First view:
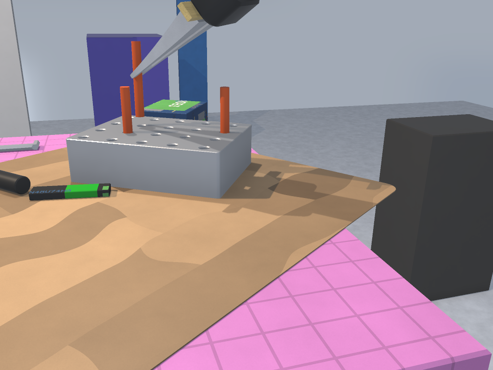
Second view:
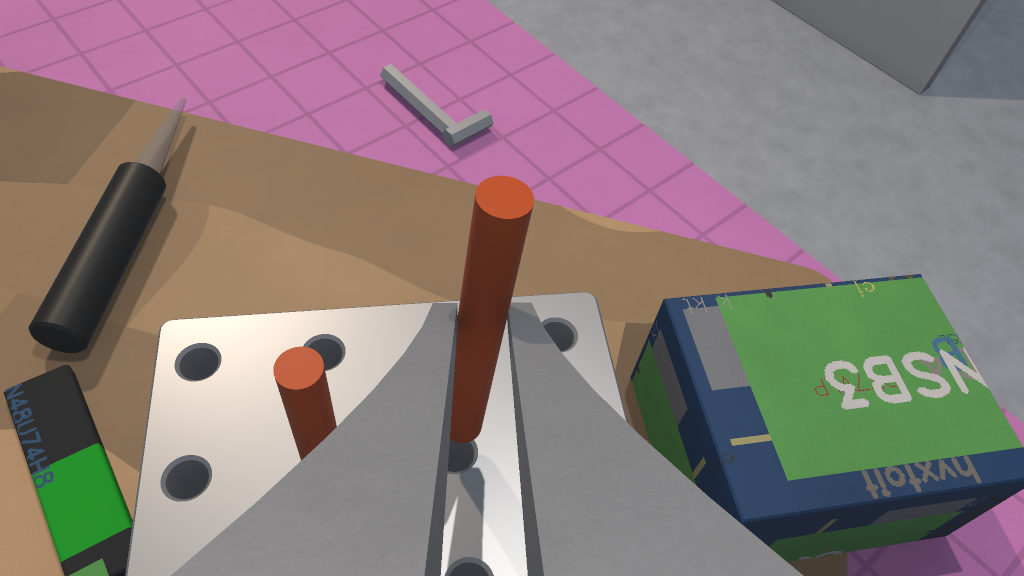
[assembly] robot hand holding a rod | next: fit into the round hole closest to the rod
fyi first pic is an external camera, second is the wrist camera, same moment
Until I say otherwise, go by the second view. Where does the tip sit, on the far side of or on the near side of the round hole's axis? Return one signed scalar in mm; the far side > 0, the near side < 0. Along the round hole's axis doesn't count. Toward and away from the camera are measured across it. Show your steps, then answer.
The second view: tip at (462, 424), round hole at (454, 451)
The first view: tip at (140, 116), round hole at (142, 125)
Let g be the gap along the axis, d the offset away from the second view's camera, and s the offset to the right in the second view
s ≈ 1.3 mm
In the second view it looks 6.8 mm out along the axis: 0.41 g + 0.91 d - 0.01 s = 6.8
In the first view it looks 10.5 mm out along the axis: 0.97 g + 0.14 d + 0.18 s = 10.5
Solving: g = 10.2 mm, d = 2.9 mm
Final answer: +2.9
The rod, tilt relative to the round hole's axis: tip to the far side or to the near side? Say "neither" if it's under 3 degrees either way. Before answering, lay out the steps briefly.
If it were straight, the rod would be seen about 26° from end-on
It's seen about 28° from end-on
Its top leans 28 - 26 = 2° to the far side, so its tip points to the near side
Final answer: neither
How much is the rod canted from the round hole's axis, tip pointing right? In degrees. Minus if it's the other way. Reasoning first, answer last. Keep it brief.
Tip at (462, 424)
50 mm back along its center line: (483, 310)
If it were straight, that would be at (471, 315)
The difference has a component of 12.0 px right
At about 4.92 px/mm, that's 12.0 / 4.92 = 2.4 mm
Its top leans asin(2.4 / 50) = 3° that way, so its tip points left
Final answer: -3
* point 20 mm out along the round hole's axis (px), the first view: (140, 108)
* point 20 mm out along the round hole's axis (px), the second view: (457, 417)
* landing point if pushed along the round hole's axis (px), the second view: (460, 441)
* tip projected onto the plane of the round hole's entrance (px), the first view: (140, 125)
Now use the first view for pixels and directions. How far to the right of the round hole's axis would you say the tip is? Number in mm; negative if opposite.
-1.6
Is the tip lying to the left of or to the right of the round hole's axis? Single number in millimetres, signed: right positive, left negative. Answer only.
-1.6
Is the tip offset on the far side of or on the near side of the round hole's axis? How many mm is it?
far side, 2.8 mm
